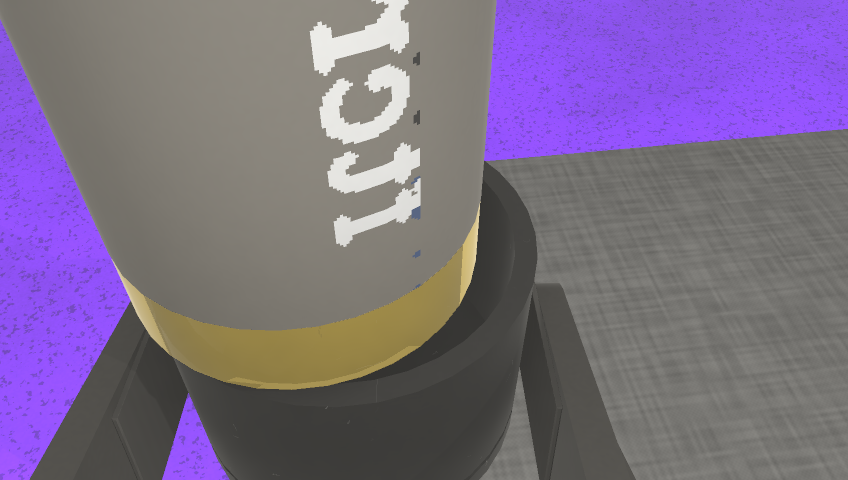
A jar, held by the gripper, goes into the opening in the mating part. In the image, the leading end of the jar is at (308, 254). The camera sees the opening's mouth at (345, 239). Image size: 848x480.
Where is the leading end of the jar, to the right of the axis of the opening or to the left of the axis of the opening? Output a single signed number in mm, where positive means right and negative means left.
-5
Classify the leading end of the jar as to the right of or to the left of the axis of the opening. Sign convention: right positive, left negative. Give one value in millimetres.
-5
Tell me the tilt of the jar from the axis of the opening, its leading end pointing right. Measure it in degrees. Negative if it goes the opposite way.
0.0
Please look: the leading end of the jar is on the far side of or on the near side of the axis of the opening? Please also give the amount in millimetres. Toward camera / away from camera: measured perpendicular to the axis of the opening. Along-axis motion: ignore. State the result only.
near side, 2 mm
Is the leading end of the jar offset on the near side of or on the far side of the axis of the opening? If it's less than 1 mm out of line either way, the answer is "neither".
near side
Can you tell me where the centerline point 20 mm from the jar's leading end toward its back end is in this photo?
(287, 128)
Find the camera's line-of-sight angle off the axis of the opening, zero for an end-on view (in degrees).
44.5°
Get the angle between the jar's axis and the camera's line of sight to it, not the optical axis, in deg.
43.7°
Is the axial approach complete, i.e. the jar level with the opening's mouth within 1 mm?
yes
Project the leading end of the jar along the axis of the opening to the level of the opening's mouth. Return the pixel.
(308, 255)
